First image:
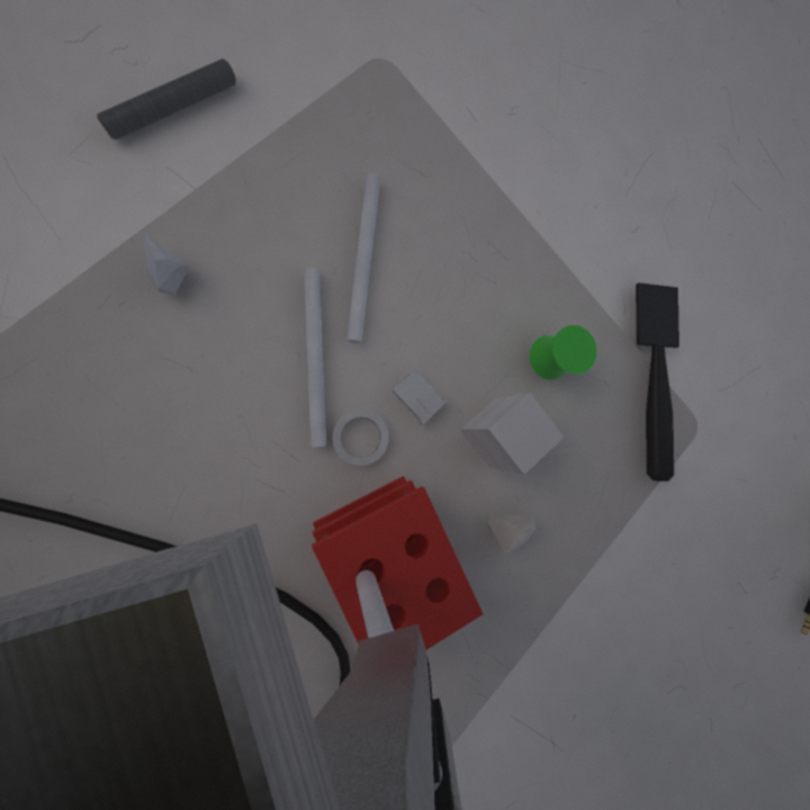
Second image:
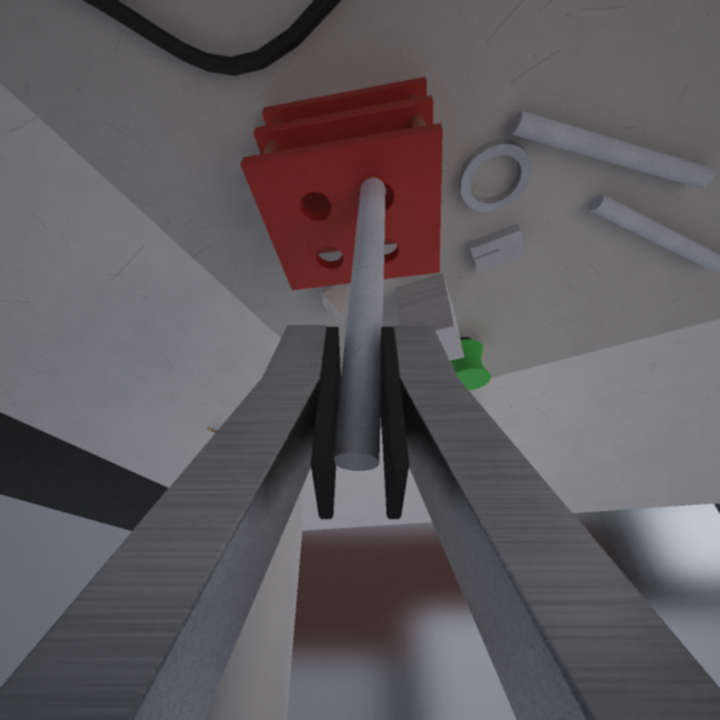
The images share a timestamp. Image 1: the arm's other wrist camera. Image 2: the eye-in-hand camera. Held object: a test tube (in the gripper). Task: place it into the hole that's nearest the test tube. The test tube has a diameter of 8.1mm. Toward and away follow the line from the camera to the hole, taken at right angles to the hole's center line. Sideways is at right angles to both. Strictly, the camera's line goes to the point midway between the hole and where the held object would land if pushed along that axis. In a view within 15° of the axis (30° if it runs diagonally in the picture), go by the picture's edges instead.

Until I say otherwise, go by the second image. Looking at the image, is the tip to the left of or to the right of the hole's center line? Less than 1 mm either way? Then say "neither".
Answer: left
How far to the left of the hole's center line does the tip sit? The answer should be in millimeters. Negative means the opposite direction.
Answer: 1.6
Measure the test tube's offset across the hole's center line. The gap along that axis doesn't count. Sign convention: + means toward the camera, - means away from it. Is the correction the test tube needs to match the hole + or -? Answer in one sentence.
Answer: The correction is -.
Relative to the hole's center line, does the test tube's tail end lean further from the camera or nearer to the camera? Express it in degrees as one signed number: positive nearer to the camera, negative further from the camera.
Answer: 1
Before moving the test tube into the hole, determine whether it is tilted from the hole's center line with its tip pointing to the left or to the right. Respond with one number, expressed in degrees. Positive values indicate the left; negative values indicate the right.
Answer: -3
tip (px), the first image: (365, 579)
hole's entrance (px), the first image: (371, 571)
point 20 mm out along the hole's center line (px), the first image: (378, 589)
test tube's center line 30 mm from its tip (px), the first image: (375, 614)
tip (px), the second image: (373, 188)
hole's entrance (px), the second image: (378, 198)
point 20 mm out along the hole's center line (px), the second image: (380, 233)
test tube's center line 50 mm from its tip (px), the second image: (366, 291)
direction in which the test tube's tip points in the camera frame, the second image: [0.05, -0.79, 0.61]
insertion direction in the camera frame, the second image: [0.00, -0.80, 0.60]
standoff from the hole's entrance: 0.4 mm
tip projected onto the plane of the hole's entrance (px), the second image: (373, 188)
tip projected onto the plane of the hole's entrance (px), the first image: (365, 579)
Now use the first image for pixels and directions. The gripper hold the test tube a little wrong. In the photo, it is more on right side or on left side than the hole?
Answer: Left side
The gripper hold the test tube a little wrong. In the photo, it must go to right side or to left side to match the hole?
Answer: Right side
